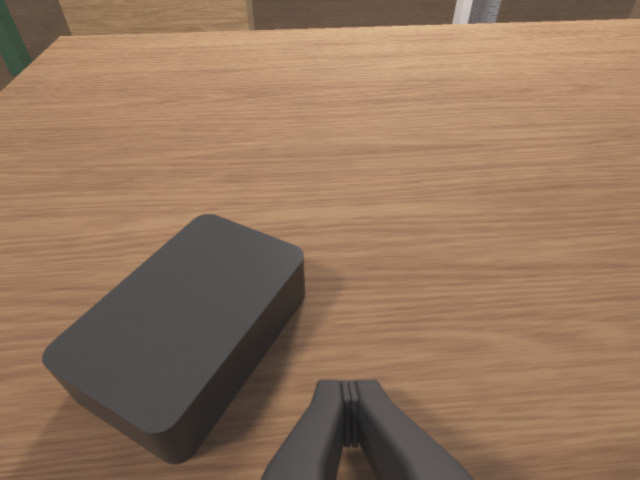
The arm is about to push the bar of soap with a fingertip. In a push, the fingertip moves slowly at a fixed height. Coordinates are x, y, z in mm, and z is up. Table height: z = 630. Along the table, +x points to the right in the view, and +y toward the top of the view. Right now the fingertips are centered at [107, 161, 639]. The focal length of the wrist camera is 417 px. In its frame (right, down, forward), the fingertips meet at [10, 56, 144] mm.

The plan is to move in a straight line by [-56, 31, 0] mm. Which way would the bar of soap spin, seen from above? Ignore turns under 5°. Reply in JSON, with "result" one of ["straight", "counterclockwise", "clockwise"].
{"result": "straight"}
